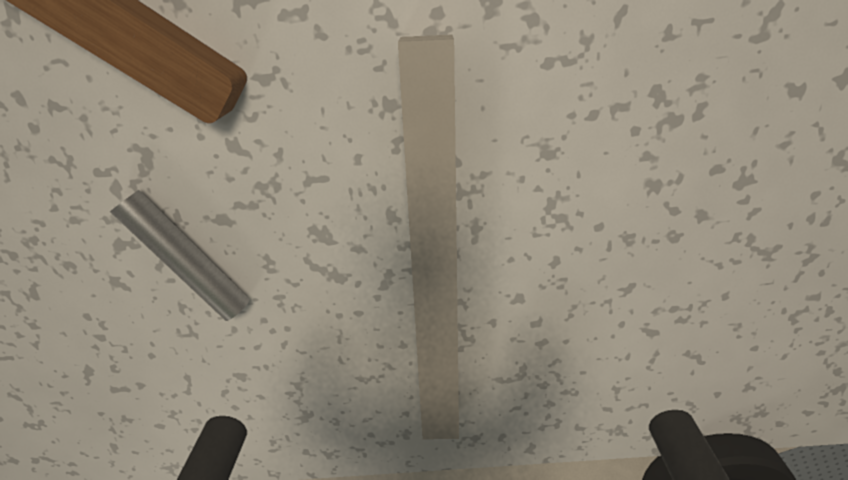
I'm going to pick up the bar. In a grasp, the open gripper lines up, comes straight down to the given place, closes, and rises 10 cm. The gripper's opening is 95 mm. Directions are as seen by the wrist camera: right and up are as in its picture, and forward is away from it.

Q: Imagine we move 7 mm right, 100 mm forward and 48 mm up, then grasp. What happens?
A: The fingers miss it, and close on air.

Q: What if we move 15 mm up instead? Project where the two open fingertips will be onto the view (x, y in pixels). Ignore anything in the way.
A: (247, 367) and (648, 360)

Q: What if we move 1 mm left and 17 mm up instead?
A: (243, 359) and (644, 352)

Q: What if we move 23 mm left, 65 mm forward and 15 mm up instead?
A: (247, 321) and (503, 316)
